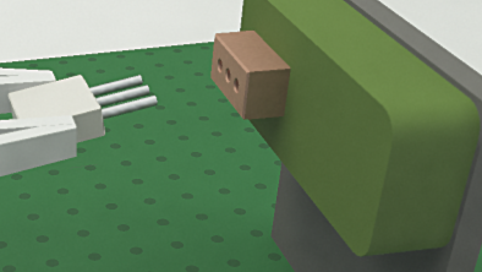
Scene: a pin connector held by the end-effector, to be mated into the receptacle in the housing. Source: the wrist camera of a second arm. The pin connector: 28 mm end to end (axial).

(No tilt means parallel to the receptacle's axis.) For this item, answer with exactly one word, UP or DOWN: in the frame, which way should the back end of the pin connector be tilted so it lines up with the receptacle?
UP
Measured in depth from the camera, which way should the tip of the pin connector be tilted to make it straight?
Away from the camera
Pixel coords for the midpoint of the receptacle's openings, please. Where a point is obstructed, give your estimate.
[227, 75]
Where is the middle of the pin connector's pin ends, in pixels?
[148, 90]
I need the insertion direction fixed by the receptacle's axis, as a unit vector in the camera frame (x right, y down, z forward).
[0.98, -0.10, 0.15]
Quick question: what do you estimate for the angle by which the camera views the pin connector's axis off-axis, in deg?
78°
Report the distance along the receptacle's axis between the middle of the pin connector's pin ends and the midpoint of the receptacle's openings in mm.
18 mm
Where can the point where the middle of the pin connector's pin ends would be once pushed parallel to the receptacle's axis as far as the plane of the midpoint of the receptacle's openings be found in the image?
[230, 83]
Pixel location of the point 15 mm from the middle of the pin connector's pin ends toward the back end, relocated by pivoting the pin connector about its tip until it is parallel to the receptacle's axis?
[75, 96]
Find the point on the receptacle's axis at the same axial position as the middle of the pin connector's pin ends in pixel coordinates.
[145, 82]
